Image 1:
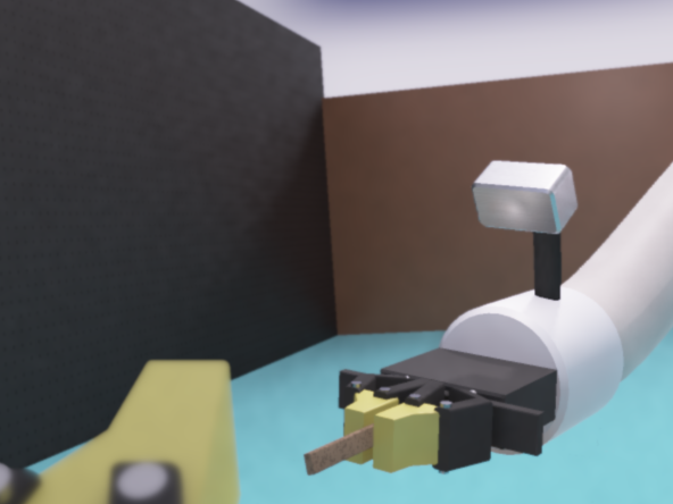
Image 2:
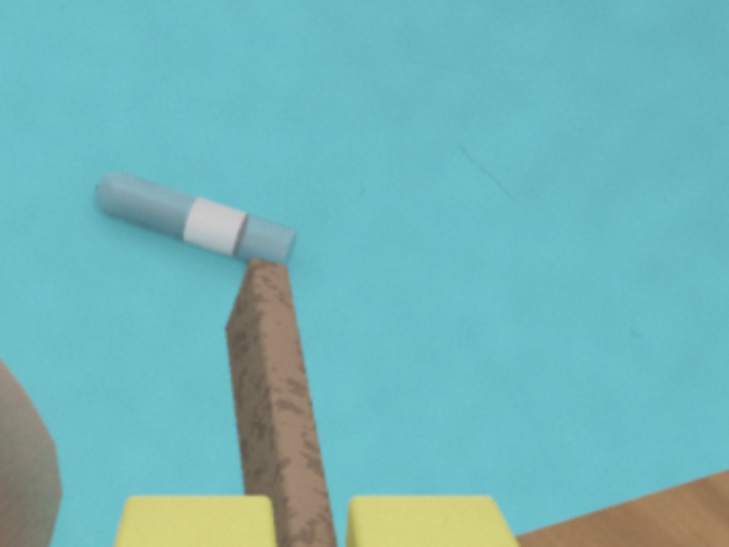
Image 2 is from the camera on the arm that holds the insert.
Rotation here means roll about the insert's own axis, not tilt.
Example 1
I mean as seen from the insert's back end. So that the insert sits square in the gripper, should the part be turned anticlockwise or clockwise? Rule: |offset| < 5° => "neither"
Anticlockwise
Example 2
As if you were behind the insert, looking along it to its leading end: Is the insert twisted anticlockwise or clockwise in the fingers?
Clockwise
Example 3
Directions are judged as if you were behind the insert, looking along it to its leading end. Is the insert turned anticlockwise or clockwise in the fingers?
Clockwise
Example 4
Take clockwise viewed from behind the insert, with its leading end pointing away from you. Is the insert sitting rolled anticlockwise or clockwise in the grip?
Clockwise
